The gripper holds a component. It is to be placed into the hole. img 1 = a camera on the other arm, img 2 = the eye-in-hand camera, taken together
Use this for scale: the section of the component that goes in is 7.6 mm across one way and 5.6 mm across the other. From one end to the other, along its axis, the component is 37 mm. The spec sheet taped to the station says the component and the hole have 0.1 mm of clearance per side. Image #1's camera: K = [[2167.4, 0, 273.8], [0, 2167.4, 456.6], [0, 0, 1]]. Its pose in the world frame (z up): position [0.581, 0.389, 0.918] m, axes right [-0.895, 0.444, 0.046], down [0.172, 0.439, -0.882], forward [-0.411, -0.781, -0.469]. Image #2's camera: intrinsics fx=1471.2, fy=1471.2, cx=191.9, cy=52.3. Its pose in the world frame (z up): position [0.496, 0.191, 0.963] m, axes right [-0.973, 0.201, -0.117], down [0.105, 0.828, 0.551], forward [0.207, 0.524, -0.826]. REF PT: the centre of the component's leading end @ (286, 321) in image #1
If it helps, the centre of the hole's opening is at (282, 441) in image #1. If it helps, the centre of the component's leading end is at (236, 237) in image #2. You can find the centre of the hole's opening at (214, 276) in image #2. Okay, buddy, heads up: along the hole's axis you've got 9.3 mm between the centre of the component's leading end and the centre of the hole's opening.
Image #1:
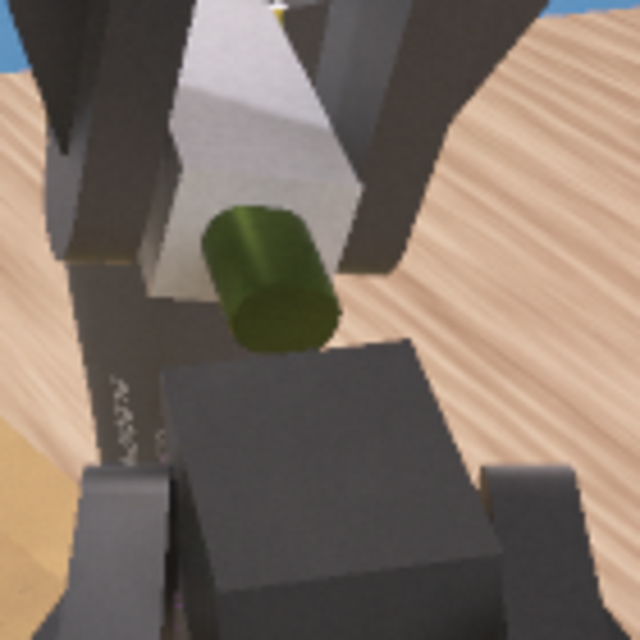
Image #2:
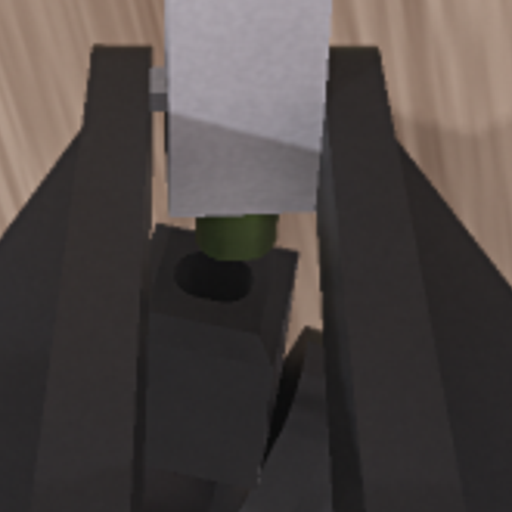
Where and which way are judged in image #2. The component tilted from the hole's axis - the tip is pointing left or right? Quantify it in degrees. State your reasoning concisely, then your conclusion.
Tip at (236, 237)
20 mm back along its center line: (241, 83)
If it were straight, that would be at (252, 75)
The difference has a component of 10.5 px left
At about 12.16 px/mm, that's 10.5 / 12.16 = 0.9 mm
Its rear end leans asin(0.9 / 20) = 3° that way, so its tip points right
Answer: 3° right
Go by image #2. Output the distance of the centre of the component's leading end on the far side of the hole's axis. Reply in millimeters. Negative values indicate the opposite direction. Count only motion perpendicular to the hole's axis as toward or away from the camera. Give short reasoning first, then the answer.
Image #2: tip at (236, 237), hole at (214, 276)
Image #1: tip at (286, 321), hole at (282, 441)
Let g be the gap along the axis, d the offset away from image #2's camera, and s the offset to the right in image #2
s ≈ 1.7 mm
In image #2 it looks 3.7 mm out along the axis: 0.64 g + 0.77 d - 0.01 s = 3.7
In image #1 it looks 7.3 mm out along the axis: 0.6 g - 0.75 d - 0.28 s = 7.3
Solving: g = 9.3 mm, d = -2.9 mm
Answer: -2.9
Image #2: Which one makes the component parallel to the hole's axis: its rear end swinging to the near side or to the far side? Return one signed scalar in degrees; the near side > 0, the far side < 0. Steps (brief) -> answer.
Tip at (236, 237)
20 mm back along its center line: (241, 83)
If it were straight, that would be at (252, 75)
The difference has a component of 8.5 px to the near side
At about 8.18 px/mm, that's 8.5 / 8.18 = 1.0 mm
Its rear end leans asin(1.0 / 20) = 3° that way, so its tip points to the far side
Answer: -3
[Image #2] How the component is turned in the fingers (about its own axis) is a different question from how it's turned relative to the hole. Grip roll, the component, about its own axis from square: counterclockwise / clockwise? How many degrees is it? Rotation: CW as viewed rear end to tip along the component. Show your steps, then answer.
Across its tip, its midline runs from (195, 238) to (276, 235)
Square in the fingers, that would run from (195, 236) to (277, 237)
So it's rolled about 3° counterclockwise
Answer: 3° counterclockwise
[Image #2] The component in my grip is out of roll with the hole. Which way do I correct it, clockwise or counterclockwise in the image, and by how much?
Clockwise, by 16°.
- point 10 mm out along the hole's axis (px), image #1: (254, 353)
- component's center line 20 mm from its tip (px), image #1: (223, 160)
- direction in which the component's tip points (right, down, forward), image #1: [0.22, 0.62, -0.75]
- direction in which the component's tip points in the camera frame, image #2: [0.00, 0.72, 0.70]
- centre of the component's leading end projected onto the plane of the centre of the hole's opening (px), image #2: (229, 301)
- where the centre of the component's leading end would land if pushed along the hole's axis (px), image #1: (315, 402)
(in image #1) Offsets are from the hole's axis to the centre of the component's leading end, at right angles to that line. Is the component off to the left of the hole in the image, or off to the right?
It's off to the right.
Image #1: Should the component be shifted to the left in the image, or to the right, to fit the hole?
It should be shifted to the left.
